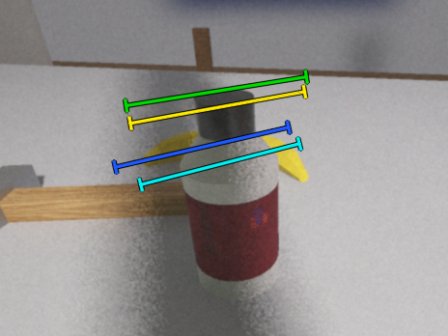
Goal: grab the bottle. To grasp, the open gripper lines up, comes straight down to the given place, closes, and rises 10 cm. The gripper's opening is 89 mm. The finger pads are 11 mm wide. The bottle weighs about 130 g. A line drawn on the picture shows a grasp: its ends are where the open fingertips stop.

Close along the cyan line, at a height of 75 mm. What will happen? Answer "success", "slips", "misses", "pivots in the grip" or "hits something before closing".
success
